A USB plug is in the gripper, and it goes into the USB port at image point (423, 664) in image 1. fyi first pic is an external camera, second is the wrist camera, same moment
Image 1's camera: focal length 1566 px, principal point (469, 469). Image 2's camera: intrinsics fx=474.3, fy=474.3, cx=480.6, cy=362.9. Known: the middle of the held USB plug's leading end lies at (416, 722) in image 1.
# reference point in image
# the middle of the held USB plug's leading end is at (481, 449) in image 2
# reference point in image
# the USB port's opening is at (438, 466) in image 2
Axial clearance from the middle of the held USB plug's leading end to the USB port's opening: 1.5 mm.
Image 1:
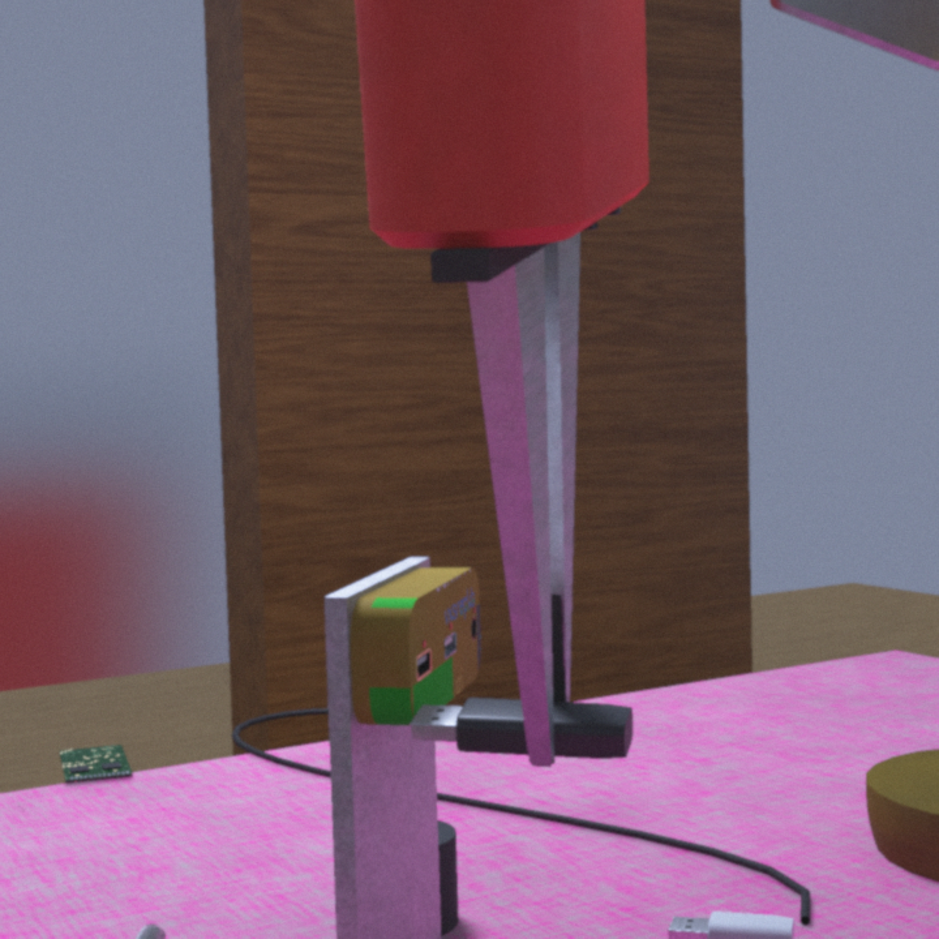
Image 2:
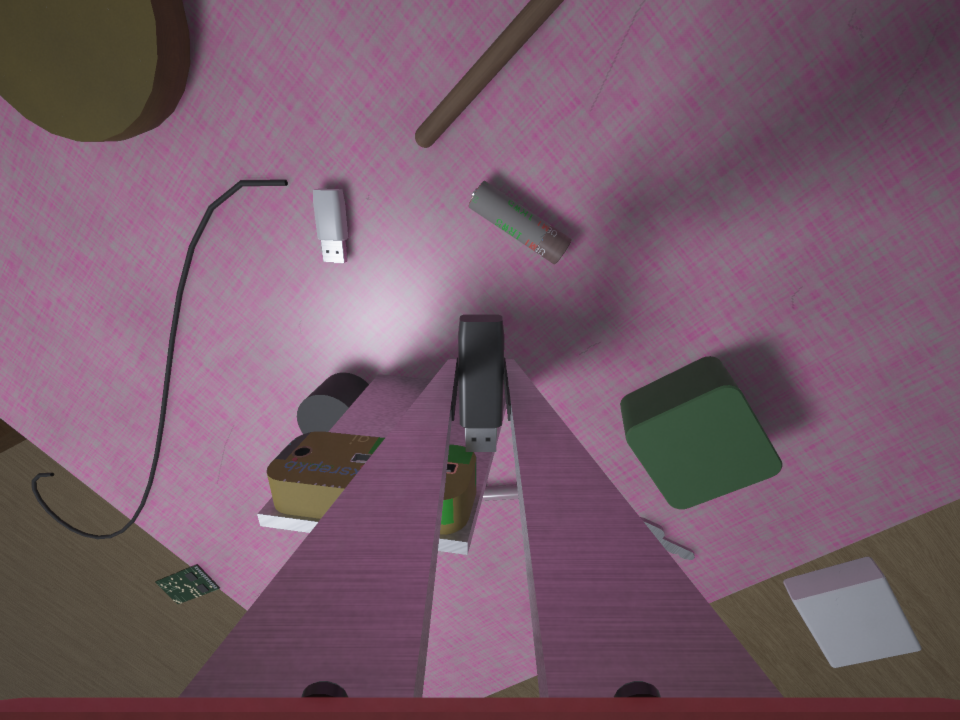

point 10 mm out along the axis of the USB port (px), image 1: (461, 665)
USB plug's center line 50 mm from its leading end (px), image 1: (615, 731)
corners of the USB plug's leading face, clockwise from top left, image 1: (422, 704), (423, 720), (410, 740), (409, 723)
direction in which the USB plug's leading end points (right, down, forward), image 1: [-0.97, -0.01, 0.24]
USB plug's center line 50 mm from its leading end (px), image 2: (481, 327)
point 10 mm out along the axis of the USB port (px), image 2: (437, 444)
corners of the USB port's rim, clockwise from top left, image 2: (424, 461), (456, 464), (453, 472), (420, 469)
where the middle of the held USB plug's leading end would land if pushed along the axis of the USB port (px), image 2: (481, 452)
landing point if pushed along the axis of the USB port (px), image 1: (410, 722)
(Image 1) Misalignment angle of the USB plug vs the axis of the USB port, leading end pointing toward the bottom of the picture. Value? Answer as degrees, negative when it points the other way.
-1
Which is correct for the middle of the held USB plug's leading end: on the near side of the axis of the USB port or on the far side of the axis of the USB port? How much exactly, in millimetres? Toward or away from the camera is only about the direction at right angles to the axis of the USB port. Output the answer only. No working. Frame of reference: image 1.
near side, 11.0 mm
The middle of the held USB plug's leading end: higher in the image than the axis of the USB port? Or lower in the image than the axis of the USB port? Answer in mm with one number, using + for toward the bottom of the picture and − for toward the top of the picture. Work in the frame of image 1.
14.5
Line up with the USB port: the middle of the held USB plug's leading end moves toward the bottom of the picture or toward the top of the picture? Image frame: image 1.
up
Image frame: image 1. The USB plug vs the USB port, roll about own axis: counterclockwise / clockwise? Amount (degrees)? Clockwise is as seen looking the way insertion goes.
counterclockwise, 10 deg
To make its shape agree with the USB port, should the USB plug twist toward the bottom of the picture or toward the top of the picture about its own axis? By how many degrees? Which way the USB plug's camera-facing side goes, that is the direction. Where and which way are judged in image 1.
up, 10 deg
